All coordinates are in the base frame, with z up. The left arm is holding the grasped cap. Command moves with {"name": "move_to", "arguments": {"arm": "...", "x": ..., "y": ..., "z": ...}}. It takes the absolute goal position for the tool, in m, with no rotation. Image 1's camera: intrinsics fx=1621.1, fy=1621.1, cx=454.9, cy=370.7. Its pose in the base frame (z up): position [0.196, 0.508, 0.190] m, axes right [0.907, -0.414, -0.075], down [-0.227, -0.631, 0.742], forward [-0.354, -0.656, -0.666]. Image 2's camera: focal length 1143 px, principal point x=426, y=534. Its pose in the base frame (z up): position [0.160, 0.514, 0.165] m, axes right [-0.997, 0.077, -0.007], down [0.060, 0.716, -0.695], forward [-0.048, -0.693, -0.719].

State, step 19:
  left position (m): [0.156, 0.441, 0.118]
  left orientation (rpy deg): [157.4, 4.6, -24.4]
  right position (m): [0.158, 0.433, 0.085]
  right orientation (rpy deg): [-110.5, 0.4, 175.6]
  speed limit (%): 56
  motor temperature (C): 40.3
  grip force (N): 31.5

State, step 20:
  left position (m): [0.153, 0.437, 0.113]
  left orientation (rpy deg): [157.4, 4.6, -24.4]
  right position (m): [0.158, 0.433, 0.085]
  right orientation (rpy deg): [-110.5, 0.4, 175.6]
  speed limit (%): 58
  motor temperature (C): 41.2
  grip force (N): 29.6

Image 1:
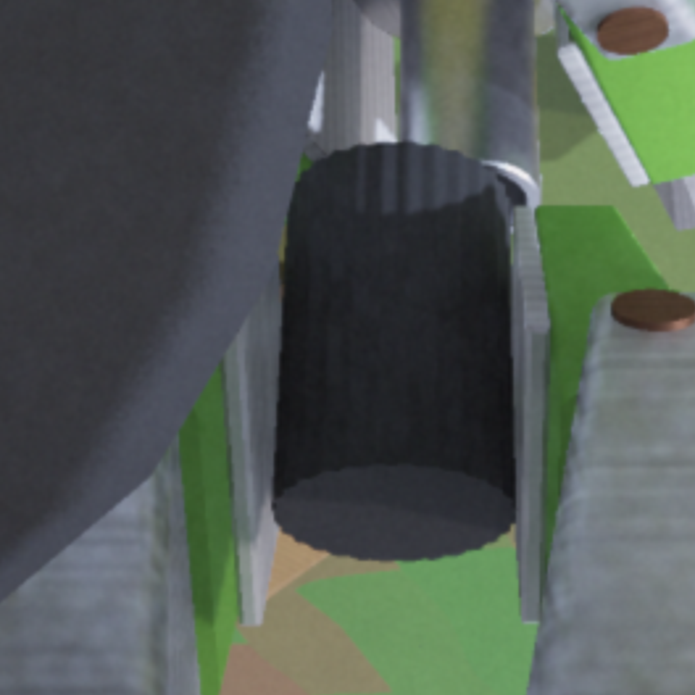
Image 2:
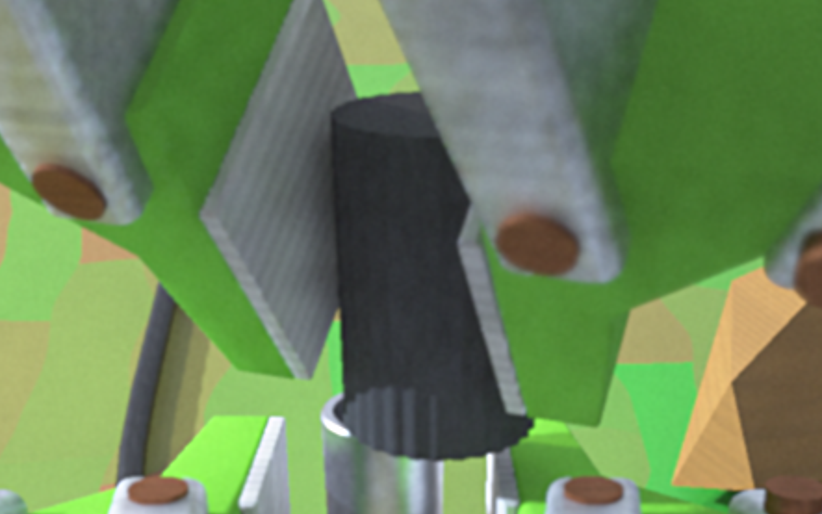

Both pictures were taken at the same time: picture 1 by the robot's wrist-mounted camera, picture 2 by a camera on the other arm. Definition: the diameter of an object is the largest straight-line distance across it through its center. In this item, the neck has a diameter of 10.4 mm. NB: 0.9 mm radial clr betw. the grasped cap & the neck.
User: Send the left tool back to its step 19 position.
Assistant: {"name": "move_to", "arguments": {"arm": "left", "x": 0.156, "y": 0.441, "z": 0.118}}
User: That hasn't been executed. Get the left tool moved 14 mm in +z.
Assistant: {"name": "move_to", "arguments": {"arm": "left", "x": 0.153, "y": 0.437, "z": 0.127}}
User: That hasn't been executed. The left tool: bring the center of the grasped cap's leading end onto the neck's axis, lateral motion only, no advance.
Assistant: {"name": "move_to", "arguments": {"arm": "left", "x": 0.158, "y": 0.435, "z": 0.113}}
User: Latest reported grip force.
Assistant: 29.6 N
